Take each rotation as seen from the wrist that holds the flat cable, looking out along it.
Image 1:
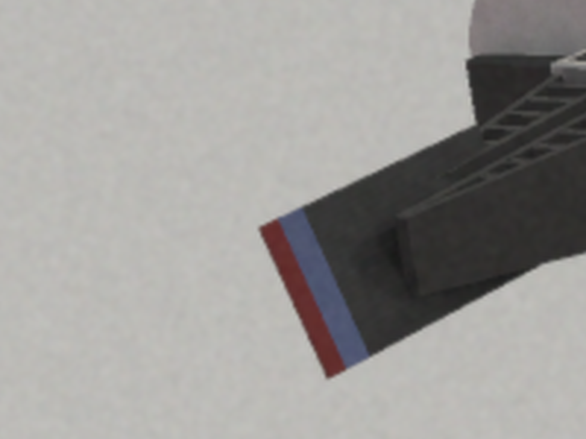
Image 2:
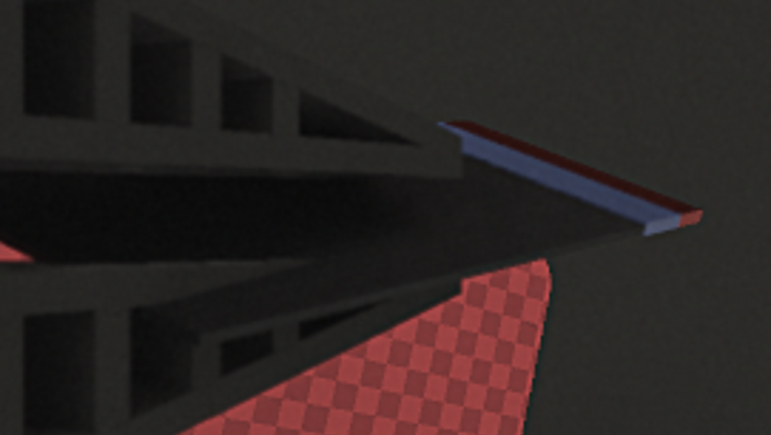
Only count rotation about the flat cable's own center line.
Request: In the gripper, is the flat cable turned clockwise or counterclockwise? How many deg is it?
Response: Clockwise, 19 deg
